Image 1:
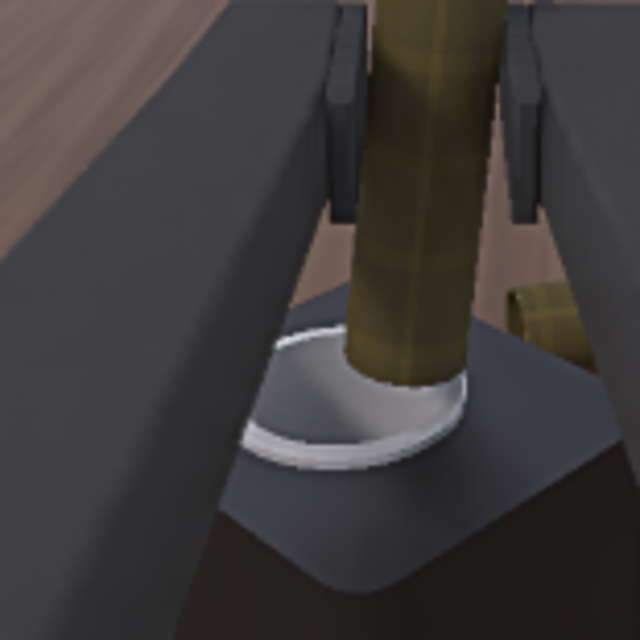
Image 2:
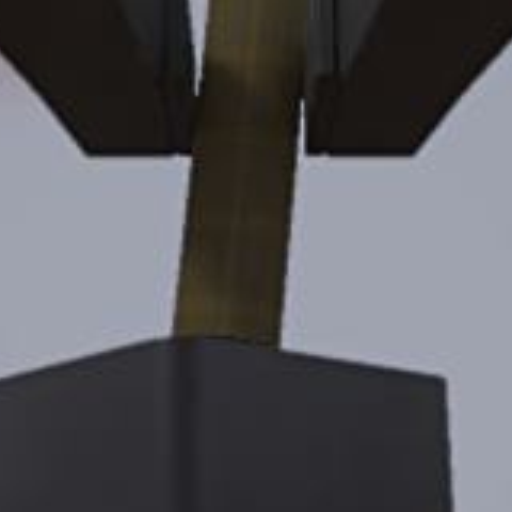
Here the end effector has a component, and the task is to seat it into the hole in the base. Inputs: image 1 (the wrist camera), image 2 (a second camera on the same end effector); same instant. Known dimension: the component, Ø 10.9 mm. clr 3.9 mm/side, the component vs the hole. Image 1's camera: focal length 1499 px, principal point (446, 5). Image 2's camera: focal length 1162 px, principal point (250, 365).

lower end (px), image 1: (405, 354)
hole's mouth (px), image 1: (343, 385)
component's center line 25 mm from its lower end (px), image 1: (432, 86)
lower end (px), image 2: (225, 347)
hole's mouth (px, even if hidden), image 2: (169, 380)
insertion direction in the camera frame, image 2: [0.02, 0.98, -0.18]
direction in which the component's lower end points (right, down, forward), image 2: [-0.09, 0.98, -0.20]
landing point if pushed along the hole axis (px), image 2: (226, 378)
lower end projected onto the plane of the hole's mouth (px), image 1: (406, 385)

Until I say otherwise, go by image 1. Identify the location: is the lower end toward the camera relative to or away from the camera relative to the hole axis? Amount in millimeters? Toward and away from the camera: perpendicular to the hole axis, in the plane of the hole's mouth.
toward, 1 mm

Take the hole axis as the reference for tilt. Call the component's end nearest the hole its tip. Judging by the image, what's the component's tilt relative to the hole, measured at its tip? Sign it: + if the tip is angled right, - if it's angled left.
-7°

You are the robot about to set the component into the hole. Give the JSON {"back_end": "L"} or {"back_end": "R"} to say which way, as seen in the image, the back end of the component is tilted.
{"back_end": "R"}
